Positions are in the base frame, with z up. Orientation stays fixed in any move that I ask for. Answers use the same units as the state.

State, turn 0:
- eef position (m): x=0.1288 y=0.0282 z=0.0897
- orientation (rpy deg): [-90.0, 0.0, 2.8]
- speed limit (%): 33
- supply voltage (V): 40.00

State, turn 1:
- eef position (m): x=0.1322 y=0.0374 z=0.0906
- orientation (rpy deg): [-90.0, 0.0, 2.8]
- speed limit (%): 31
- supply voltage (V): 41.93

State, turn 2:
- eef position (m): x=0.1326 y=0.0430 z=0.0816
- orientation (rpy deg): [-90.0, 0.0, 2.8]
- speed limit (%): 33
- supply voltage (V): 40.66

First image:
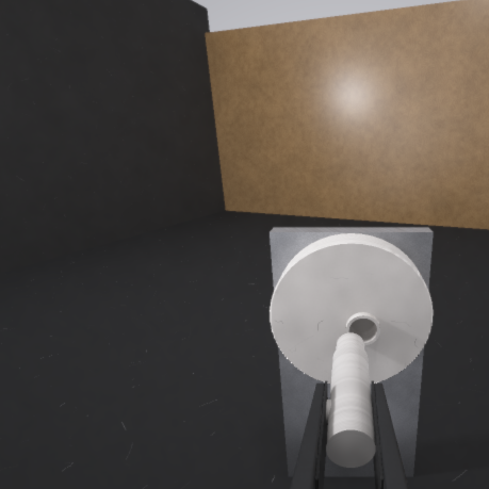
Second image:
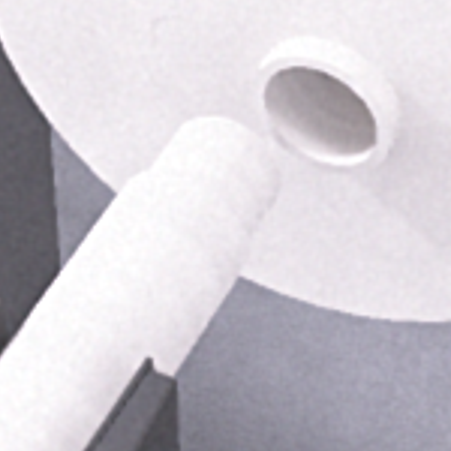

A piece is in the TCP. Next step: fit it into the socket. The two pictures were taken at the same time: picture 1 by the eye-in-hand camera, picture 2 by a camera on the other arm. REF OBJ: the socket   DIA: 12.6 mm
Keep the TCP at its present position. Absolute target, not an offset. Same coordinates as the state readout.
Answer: x=0.1326 y=0.0430 z=0.0816
